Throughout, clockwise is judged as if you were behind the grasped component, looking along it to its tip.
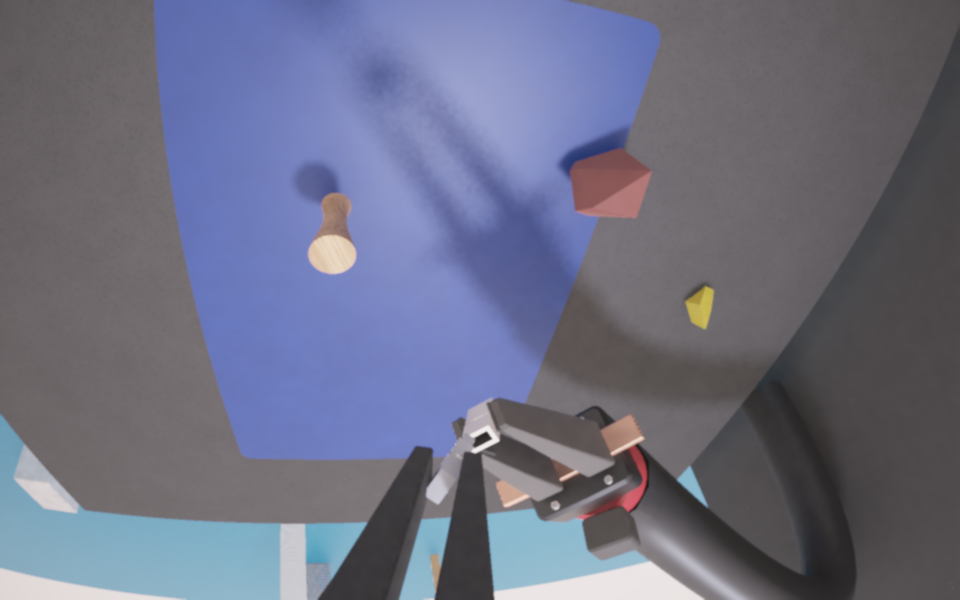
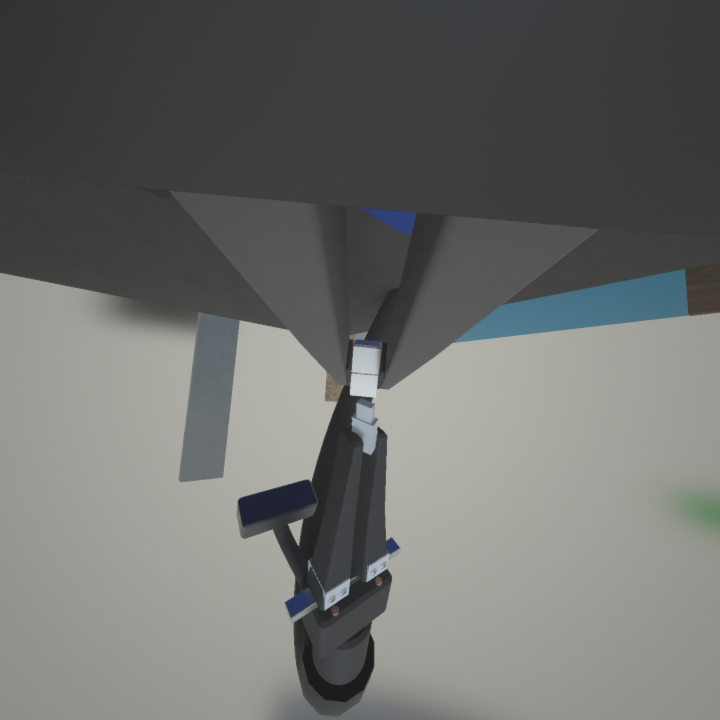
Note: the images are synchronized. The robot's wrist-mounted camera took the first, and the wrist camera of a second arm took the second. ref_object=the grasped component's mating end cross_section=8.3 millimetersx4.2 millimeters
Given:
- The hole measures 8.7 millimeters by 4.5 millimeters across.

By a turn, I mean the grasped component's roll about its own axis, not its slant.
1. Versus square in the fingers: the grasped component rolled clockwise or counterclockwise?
Clockwise
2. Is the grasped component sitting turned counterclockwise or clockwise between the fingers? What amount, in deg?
27° clockwise
